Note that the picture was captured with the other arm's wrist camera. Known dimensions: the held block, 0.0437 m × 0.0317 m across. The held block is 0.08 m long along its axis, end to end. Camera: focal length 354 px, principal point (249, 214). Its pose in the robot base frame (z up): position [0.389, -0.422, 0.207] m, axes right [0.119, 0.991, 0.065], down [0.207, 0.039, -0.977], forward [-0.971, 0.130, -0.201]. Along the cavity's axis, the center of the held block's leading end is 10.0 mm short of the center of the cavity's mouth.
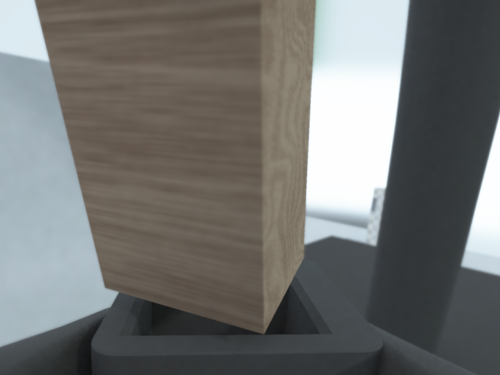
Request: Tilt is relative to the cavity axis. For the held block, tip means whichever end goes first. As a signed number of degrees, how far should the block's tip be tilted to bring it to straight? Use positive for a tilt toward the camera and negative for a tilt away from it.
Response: +14°
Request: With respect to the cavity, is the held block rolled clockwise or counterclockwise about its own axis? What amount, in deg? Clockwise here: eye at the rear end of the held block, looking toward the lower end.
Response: Clockwise, 30 degrees
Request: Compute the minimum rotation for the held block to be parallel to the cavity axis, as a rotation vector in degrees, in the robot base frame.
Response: [-7, -13, 0]
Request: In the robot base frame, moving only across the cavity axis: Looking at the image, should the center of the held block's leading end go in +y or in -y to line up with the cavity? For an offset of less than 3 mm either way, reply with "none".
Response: +y
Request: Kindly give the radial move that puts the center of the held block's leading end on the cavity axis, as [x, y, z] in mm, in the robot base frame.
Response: [-5.0, 5.1, 0.0]
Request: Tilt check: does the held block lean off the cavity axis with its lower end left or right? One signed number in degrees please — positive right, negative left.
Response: 6
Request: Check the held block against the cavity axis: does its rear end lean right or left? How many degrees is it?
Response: Left, 6 degrees
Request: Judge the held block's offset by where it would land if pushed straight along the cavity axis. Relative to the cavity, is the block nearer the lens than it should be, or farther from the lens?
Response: Nearer
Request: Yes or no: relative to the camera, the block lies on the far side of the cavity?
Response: No
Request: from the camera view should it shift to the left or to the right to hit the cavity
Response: to the right
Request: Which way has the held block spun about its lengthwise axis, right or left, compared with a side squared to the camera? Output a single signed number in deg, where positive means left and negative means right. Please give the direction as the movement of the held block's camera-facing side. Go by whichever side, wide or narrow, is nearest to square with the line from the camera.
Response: 32
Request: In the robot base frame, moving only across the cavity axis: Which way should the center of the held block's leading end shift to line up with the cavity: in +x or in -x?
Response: -x
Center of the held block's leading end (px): (209, 272)
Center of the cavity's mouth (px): (225, 298)
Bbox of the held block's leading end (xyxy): [104, 232, 303, 334]
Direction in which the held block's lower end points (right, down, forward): [0.02, 0.90, 0.43]
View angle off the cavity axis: 65 degrees
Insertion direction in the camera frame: [-0.06, 0.98, 0.20]
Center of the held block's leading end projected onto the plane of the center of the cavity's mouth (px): (208, 306)
